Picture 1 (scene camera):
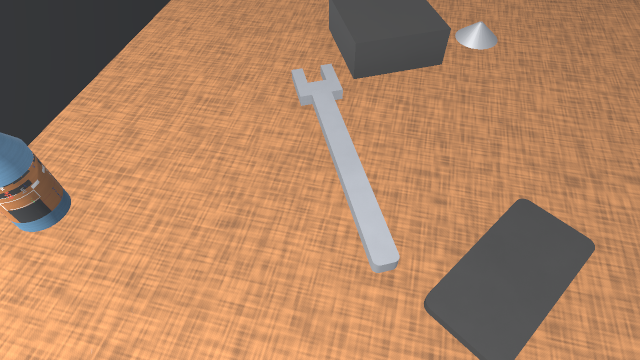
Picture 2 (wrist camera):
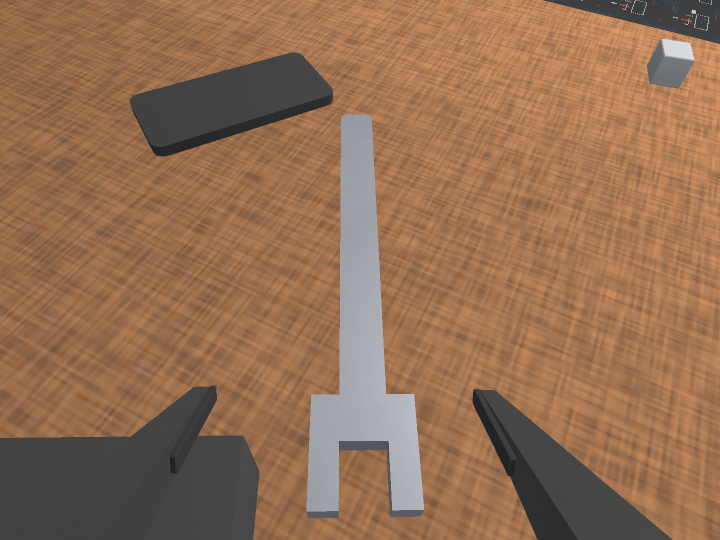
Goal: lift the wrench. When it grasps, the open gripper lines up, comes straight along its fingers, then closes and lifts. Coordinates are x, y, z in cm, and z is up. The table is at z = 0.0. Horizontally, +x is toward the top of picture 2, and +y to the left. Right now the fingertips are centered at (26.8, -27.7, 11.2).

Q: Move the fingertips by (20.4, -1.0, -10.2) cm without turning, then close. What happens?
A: It swings in the fingers, since they grip too far from its center of mass.

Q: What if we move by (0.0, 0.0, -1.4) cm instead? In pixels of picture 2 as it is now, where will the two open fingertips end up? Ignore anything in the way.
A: (225, 411) and (463, 414)

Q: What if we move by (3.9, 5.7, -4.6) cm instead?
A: (111, 346) and (296, 349)

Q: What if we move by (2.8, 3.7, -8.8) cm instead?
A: (182, 412) and (344, 413)
